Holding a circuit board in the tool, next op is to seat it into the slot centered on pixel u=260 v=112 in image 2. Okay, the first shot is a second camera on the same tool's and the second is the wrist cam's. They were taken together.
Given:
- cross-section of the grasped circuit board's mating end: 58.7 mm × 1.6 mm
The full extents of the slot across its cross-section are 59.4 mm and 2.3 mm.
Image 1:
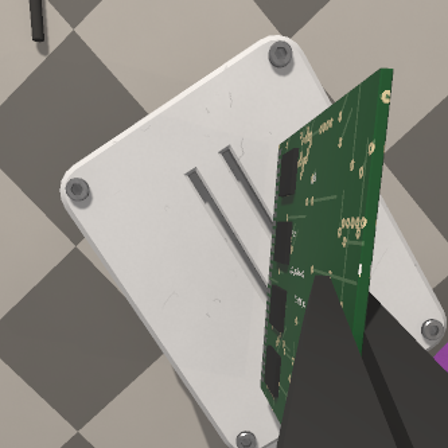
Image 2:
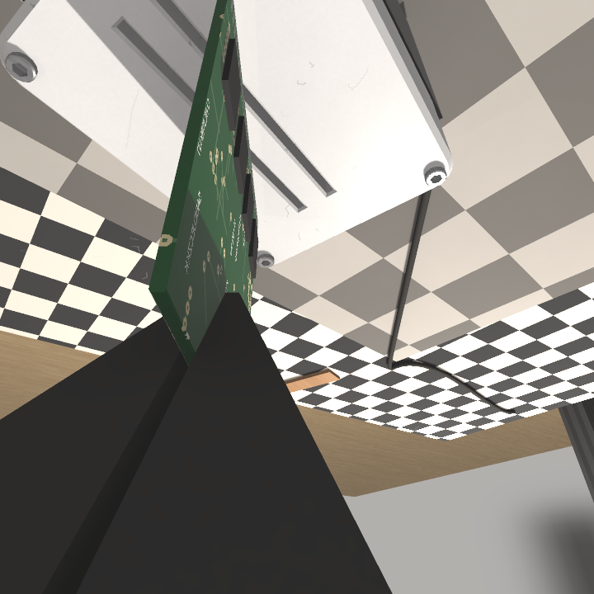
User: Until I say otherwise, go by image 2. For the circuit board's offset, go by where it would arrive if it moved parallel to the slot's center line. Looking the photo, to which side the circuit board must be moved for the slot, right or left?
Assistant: Right
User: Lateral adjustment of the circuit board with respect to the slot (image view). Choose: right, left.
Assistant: Right
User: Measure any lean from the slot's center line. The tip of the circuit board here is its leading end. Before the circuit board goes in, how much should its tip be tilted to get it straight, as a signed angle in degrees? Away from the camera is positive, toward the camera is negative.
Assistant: +2°
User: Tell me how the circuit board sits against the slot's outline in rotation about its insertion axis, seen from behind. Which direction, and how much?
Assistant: Clockwise, 36 degrees
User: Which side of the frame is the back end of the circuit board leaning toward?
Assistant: Left
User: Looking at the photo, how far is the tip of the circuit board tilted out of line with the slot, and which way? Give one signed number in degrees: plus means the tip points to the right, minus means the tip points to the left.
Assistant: 2°
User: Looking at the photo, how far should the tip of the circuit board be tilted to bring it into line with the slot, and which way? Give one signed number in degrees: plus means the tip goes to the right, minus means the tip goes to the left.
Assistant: -2°
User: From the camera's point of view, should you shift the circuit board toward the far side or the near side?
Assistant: The near side
